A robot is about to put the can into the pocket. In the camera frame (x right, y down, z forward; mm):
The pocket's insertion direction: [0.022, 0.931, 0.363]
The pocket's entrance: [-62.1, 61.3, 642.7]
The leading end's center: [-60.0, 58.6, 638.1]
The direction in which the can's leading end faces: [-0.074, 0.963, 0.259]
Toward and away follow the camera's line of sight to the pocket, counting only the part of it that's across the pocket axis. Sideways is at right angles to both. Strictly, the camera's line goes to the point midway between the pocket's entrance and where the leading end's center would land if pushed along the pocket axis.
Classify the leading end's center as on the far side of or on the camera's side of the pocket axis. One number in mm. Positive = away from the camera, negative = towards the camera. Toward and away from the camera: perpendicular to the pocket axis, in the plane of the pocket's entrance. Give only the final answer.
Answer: -4
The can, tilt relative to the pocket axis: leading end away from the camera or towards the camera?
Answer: Towards
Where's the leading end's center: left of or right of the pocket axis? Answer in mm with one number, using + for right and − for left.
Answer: 2
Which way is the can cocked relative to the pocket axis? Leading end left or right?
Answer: Left
